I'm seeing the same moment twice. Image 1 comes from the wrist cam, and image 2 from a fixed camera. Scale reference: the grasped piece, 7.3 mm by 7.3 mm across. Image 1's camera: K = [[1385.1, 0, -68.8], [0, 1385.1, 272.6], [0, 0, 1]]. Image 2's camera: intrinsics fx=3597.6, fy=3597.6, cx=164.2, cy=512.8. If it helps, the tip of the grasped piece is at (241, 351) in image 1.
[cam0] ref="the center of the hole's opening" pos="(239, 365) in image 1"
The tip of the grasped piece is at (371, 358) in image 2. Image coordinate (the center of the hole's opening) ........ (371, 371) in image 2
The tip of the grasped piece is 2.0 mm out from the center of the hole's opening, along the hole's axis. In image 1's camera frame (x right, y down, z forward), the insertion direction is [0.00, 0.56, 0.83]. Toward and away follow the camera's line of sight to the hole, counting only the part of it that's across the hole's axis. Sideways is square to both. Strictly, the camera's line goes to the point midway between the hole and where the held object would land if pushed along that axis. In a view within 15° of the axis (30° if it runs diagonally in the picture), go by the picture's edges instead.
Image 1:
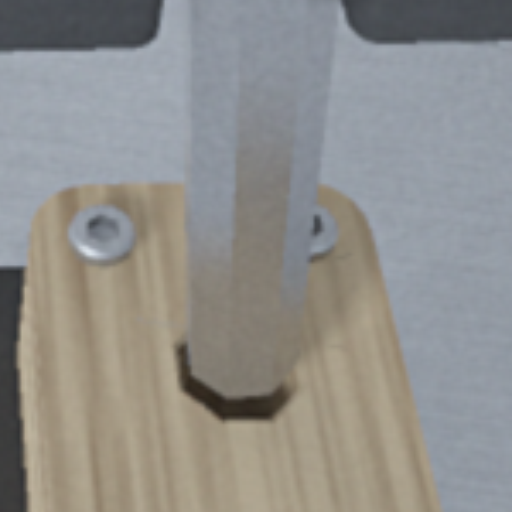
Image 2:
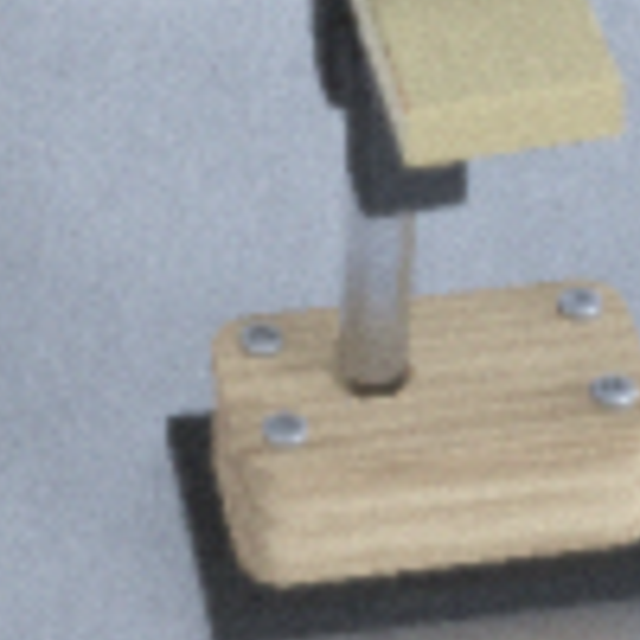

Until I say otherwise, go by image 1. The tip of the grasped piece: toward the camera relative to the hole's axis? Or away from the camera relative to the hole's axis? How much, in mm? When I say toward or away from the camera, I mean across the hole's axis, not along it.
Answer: 0 mm
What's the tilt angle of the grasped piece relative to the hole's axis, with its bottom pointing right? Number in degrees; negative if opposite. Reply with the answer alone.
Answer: 8
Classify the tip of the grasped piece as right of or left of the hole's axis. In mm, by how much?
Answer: 0 mm
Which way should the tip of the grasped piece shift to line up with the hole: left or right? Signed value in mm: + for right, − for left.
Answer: 0
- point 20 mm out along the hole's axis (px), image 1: (298, 198)
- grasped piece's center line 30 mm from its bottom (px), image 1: (256, 63)
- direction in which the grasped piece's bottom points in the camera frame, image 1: [0.16, 0.56, 0.81]
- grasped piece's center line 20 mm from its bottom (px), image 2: (378, 235)
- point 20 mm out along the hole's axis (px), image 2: (374, 229)
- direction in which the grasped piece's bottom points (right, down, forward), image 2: [0.01, 0.63, 0.78]
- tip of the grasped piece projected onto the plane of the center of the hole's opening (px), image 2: (371, 372)
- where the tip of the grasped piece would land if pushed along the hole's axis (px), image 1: (235, 365)
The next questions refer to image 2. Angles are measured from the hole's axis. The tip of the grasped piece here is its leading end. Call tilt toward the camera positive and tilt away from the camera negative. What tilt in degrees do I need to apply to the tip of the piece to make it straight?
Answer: +9°
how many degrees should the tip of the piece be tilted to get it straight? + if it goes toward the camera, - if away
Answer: +9°
